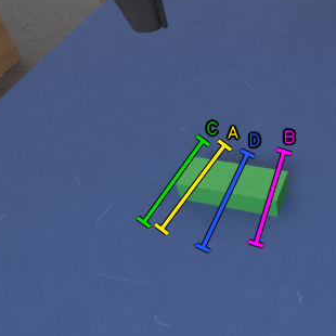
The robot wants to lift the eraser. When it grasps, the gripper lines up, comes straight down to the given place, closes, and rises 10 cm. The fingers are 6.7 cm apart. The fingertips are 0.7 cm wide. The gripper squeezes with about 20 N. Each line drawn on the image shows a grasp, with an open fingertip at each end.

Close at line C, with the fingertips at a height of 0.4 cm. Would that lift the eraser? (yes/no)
no
